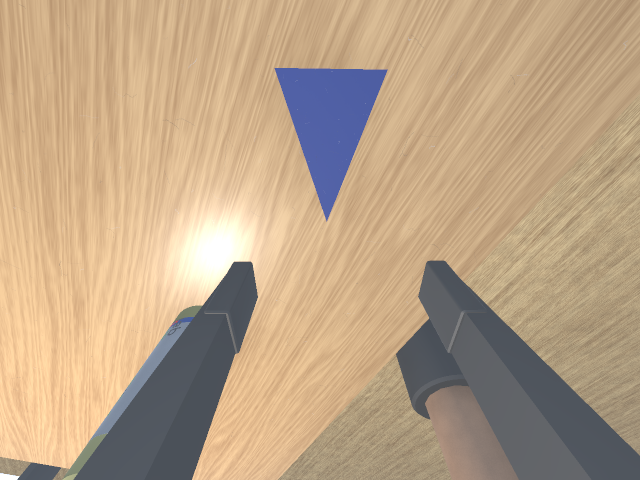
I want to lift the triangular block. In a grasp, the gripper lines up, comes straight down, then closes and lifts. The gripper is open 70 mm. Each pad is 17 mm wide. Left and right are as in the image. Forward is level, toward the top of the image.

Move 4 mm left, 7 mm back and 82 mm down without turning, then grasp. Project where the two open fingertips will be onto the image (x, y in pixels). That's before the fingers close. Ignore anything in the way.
[277, 220] and [372, 219]

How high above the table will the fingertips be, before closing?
13 mm

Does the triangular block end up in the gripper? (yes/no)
yes

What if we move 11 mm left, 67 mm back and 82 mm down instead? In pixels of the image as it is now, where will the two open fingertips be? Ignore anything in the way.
[275, 284] and [357, 284]

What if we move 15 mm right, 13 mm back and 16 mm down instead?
[295, 281] and [433, 281]

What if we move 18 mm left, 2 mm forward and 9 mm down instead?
[219, 263] and [374, 263]

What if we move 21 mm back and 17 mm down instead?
[268, 292] and [401, 291]

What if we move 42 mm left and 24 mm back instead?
[172, 321] and [321, 321]

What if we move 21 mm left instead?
[205, 280] and [371, 280]

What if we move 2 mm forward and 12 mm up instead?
[248, 296] and [434, 295]

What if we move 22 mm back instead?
[261, 318] and [412, 318]
